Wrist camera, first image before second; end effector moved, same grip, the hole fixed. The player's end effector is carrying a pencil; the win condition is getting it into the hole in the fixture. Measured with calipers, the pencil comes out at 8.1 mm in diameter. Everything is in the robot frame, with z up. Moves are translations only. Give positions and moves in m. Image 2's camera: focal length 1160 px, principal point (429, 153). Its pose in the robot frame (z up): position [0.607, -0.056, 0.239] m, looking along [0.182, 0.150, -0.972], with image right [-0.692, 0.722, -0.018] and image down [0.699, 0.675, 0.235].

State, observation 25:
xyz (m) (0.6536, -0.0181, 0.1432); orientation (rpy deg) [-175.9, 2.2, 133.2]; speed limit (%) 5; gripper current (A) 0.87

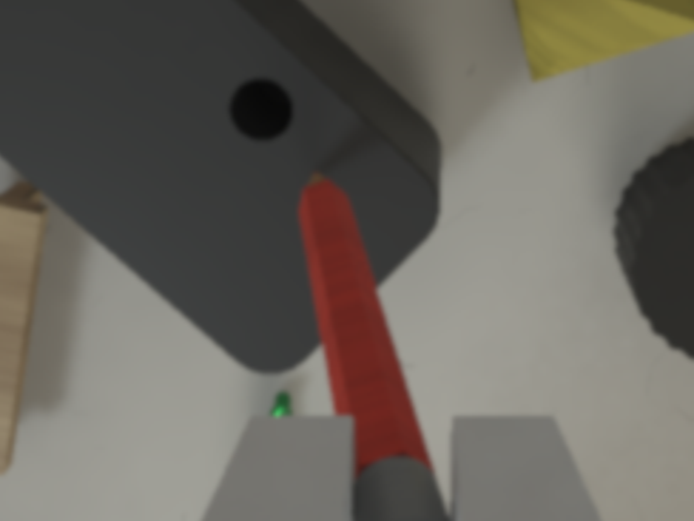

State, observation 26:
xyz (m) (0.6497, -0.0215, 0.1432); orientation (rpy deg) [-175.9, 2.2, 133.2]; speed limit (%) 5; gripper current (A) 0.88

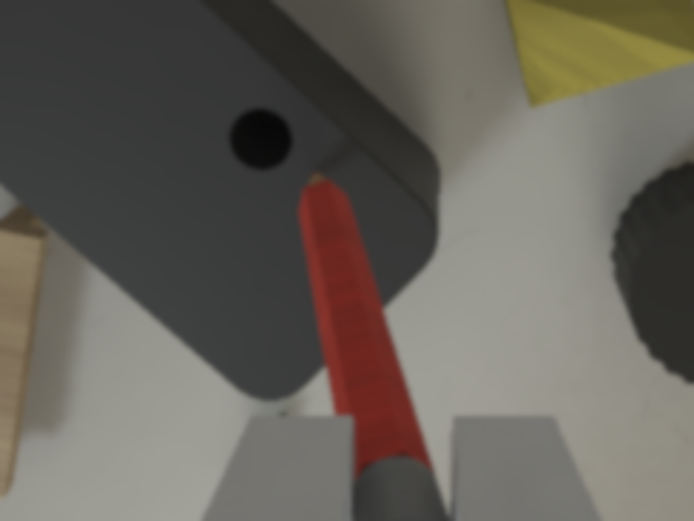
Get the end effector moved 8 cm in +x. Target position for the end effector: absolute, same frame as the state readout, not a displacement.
(0.7297, -0.0215, 0.1432)

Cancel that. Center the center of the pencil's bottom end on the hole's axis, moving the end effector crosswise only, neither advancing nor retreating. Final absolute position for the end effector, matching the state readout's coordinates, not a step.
(0.6518, -0.0326, 0.1432)

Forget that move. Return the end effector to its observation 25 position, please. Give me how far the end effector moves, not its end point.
(0.0039, 0.0034, 0.0000)

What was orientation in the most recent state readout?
[-175.9, 2.2, 133.2]
